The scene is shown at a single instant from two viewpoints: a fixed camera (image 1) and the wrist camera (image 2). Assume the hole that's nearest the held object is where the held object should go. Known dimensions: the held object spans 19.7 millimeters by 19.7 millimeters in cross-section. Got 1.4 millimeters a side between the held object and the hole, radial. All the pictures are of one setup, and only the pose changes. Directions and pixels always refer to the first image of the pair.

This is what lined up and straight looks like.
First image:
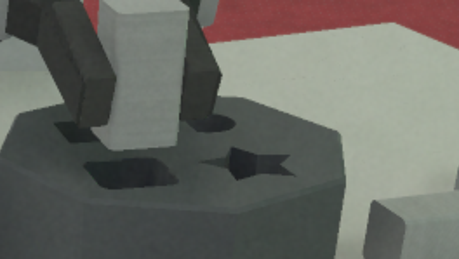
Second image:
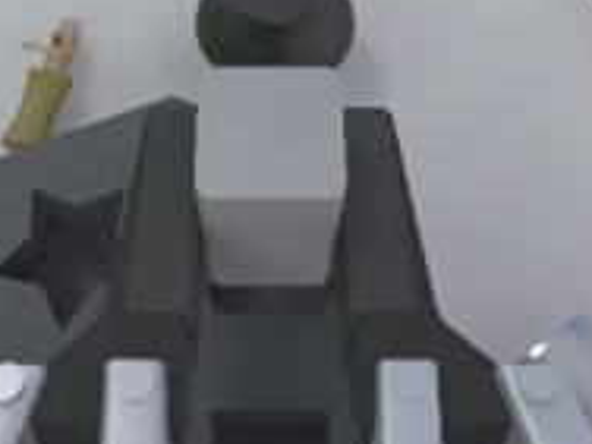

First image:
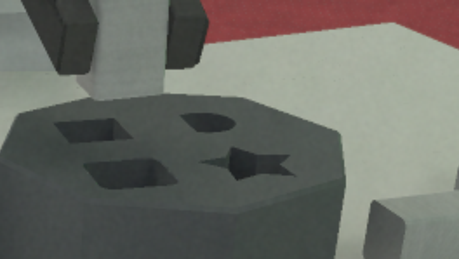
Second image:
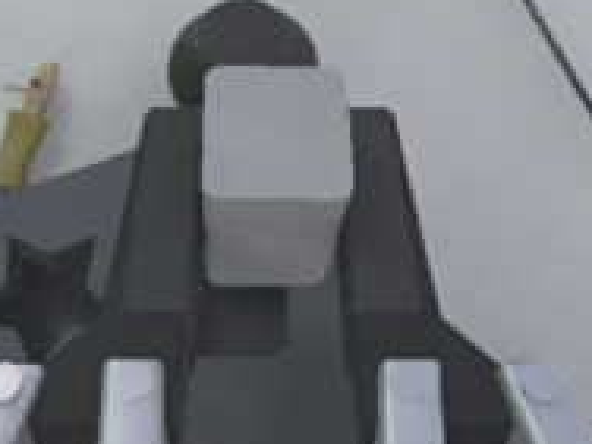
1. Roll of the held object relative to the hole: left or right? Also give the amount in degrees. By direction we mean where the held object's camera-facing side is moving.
right, 1°
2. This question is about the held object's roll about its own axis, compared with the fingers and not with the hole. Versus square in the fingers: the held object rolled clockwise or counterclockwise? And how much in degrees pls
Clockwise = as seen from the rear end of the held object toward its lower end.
counterclockwise, 1°
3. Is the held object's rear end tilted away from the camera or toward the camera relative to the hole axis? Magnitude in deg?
toward, 1°
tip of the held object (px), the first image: (119, 86)
